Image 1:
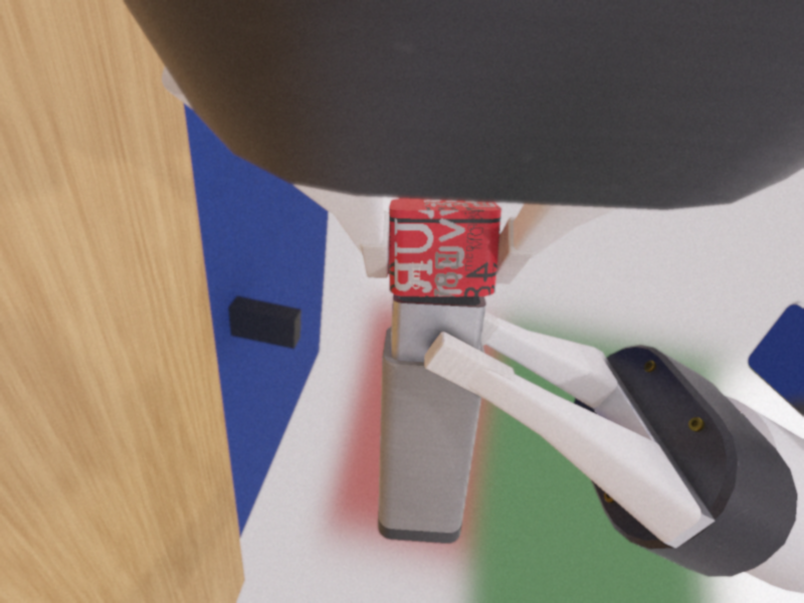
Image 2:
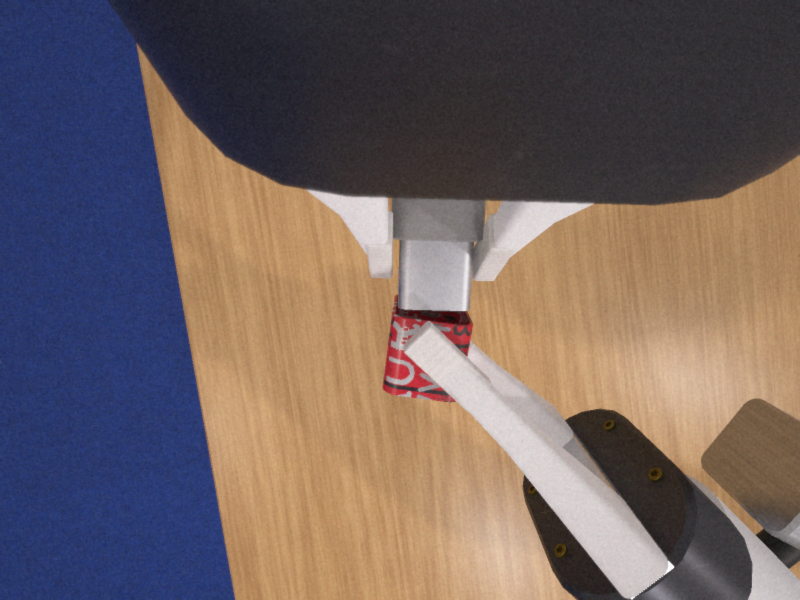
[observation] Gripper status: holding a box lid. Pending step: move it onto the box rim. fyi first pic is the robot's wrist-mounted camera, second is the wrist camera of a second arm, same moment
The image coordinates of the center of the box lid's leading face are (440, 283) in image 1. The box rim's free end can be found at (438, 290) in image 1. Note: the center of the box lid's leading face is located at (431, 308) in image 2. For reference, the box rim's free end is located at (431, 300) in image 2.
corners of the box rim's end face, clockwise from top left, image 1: (395, 274), (479, 279), (488, 308), (391, 302)
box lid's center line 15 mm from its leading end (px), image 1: (441, 239)
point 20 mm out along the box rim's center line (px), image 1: (443, 233)
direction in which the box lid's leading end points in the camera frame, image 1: [0.00, 0.93, 0.36]
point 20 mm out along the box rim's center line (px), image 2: (428, 354)
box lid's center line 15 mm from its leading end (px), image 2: (425, 347)
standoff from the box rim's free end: 2.7 mm
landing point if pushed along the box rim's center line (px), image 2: (431, 300)
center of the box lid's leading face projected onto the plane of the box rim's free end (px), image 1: (439, 290)
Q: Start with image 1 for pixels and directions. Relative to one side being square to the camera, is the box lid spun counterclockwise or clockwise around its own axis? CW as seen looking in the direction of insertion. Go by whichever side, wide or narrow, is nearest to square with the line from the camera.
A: counterclockwise
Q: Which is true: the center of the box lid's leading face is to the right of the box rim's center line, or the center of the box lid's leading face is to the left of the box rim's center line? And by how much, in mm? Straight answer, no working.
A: 0.4 mm right
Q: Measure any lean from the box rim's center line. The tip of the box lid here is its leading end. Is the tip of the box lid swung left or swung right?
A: It's swung right.
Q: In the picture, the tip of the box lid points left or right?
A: right
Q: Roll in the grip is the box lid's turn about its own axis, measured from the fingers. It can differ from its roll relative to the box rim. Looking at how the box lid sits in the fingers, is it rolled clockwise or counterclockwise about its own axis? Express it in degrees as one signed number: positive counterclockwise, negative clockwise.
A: 0
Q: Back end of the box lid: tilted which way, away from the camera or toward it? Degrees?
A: Away from the camera, 6°
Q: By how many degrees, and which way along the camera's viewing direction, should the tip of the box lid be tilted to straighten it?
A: 6° away from the camera
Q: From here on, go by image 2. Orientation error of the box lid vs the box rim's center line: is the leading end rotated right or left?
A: right
